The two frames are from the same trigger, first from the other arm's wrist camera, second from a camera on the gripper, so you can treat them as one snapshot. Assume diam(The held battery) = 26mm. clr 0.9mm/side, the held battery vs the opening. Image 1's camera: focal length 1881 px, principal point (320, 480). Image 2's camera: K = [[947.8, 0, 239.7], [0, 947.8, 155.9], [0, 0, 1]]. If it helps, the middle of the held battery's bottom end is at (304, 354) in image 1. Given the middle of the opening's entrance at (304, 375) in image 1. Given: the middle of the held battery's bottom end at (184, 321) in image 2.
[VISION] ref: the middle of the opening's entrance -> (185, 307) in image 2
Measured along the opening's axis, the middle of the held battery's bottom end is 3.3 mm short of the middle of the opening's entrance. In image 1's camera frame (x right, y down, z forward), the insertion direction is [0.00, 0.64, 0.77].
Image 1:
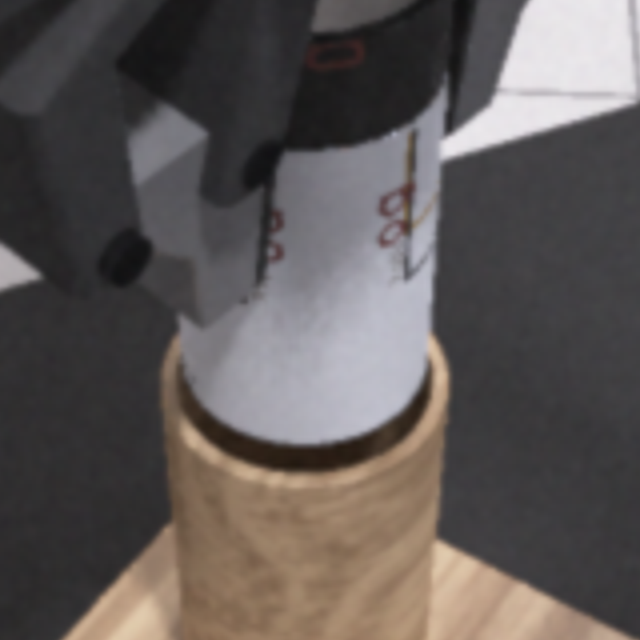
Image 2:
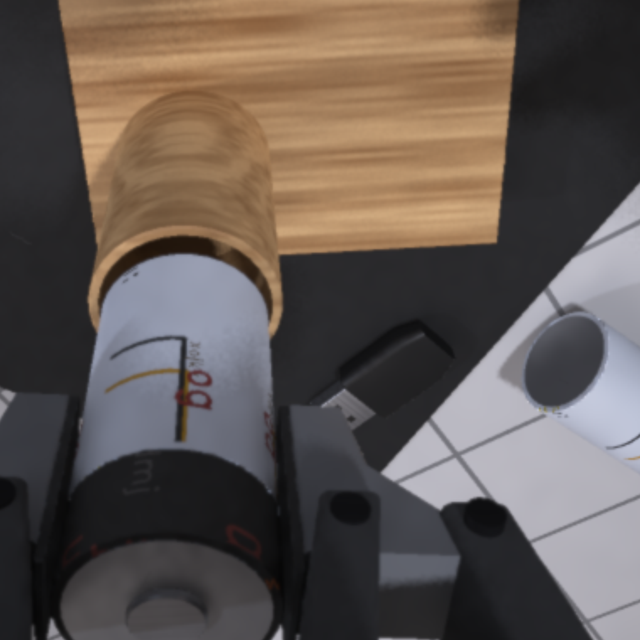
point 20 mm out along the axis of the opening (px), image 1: (304, 237)
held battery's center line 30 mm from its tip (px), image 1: (304, 132)
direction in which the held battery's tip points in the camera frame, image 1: [-0.01, 0.64, 0.76]
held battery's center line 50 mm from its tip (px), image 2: (167, 612)
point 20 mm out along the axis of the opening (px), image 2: (180, 397)
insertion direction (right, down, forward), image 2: [-0.01, -0.49, 0.87]
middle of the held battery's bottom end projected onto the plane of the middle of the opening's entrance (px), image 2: (185, 307)
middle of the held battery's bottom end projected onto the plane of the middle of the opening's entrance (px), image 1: (304, 375)
